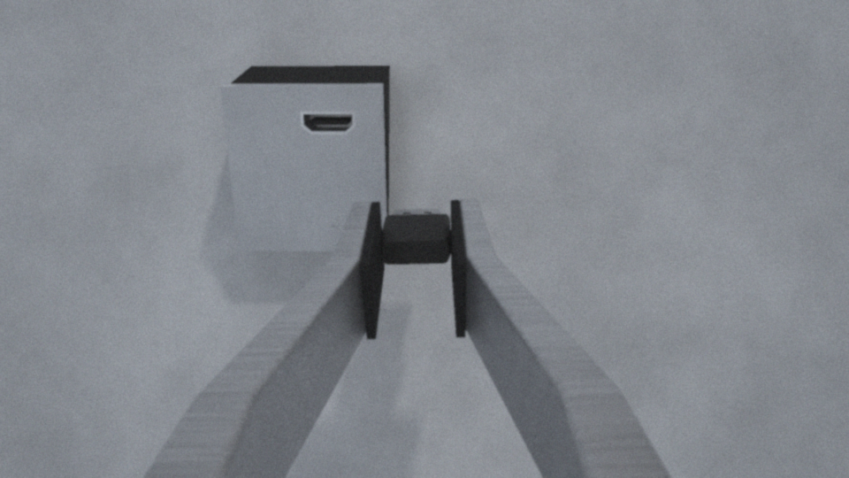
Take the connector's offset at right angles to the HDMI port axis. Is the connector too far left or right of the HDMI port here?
right
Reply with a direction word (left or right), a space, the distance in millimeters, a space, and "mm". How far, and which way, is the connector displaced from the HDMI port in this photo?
right 26.6 mm
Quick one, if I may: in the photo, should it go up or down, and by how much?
Up, 27.7 mm
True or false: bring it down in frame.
False
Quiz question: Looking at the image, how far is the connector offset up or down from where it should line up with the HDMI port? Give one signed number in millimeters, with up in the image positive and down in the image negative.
-27.7 mm
